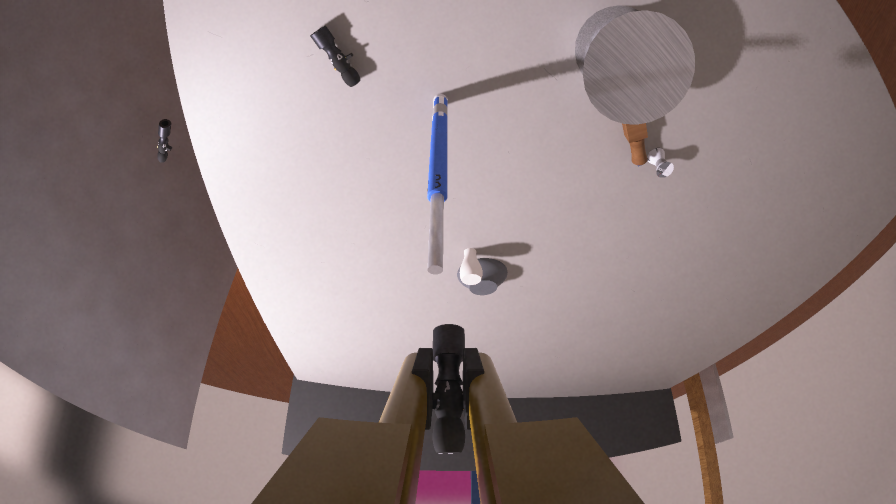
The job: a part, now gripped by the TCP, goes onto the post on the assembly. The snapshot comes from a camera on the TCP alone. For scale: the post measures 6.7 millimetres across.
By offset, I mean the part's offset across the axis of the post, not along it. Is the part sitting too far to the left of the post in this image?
No
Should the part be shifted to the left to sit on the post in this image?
Yes
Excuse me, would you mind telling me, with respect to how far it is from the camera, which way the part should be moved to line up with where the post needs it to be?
Nearer the camera
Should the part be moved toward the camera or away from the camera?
toward the camera
